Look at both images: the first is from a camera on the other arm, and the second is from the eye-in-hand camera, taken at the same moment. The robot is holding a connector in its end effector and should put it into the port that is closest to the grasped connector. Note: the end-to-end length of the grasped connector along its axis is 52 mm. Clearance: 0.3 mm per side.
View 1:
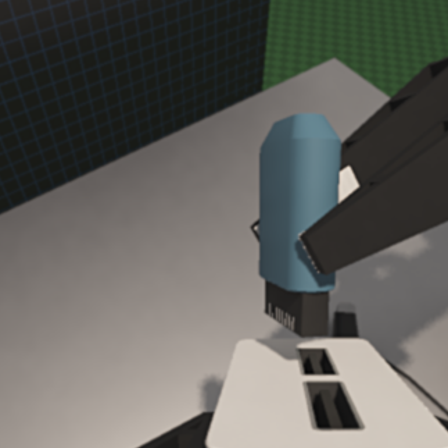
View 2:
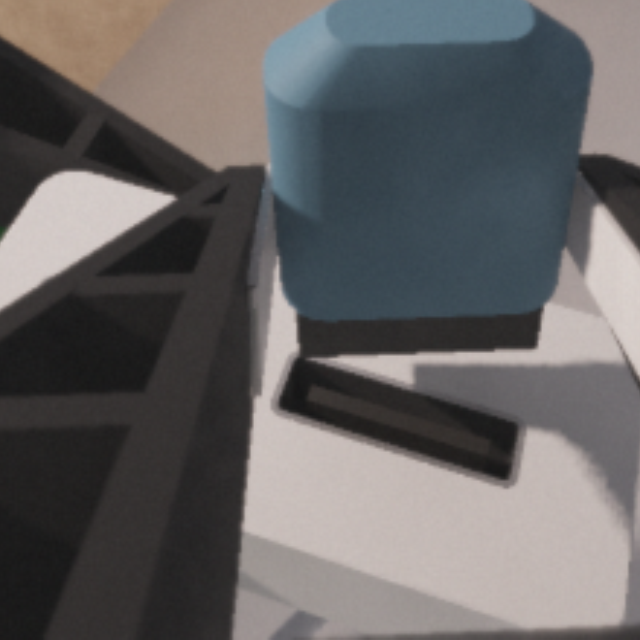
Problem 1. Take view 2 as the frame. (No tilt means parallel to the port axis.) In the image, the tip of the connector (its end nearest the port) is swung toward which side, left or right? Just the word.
right
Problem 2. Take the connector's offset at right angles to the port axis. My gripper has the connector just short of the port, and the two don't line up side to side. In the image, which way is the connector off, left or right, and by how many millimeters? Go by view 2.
Right, 0.6 mm
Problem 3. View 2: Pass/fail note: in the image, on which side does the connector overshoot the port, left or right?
Right
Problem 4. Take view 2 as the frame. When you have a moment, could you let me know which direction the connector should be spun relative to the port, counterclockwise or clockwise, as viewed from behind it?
Clockwise
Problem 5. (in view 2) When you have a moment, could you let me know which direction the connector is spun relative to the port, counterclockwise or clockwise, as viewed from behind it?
Counterclockwise
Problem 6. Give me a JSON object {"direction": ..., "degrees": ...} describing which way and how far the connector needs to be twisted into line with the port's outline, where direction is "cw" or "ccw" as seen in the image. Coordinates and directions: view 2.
{"direction": "cw", "degrees": 19}
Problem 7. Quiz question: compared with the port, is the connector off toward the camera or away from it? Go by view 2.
Away from it
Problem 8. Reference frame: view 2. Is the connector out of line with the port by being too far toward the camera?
No
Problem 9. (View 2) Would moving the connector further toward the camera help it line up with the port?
Yes
